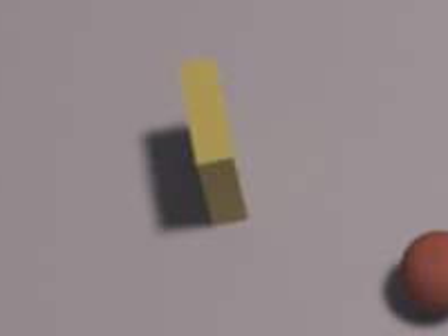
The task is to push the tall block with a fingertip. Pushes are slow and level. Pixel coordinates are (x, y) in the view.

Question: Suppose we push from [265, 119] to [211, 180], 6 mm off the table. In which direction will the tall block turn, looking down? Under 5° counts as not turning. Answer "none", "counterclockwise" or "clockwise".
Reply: counterclockwise
